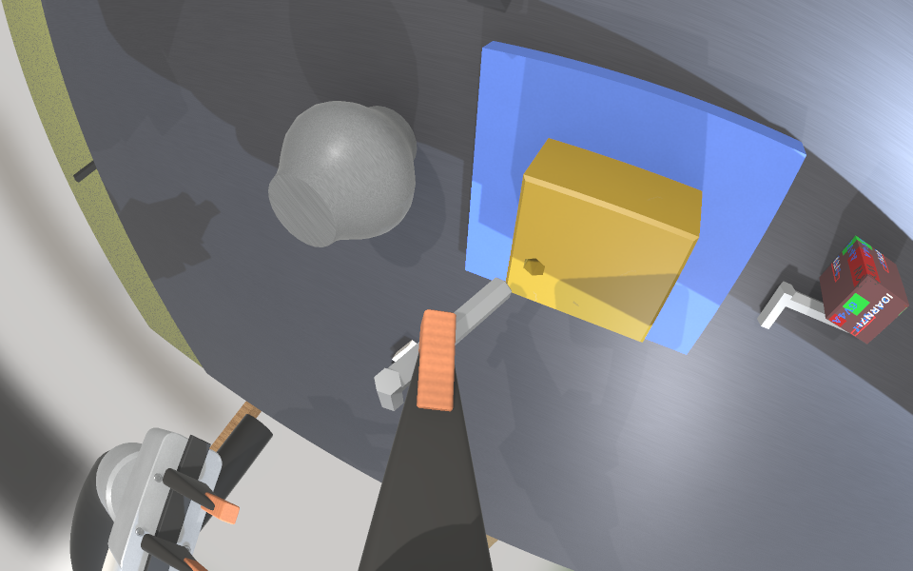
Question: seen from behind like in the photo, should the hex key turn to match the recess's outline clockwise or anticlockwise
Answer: anticlockwise

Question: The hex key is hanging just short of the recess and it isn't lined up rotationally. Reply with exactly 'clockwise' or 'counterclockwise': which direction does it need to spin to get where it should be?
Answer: counterclockwise

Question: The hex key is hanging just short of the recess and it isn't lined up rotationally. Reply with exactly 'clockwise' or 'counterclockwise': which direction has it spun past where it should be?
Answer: clockwise

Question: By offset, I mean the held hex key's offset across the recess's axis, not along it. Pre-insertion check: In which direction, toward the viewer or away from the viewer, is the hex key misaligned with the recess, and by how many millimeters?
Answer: Toward the viewer, 3.6 mm

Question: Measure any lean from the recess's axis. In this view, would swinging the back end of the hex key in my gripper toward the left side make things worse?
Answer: Yes

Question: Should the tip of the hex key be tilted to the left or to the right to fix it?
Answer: The tip should be tilted to the left.

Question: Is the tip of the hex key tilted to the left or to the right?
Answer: The tip is tilted to the right.

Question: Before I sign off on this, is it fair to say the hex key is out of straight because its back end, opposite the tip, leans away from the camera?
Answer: Yes

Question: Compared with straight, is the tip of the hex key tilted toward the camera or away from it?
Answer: The tip is tilted 13° toward the camera.

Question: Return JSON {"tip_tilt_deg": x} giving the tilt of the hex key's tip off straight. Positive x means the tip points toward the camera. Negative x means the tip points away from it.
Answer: {"tip_tilt_deg": 13}

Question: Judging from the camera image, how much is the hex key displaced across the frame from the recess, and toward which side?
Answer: 5.3 mm toward the left

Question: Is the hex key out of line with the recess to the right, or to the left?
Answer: left

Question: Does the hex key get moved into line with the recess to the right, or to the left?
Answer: right
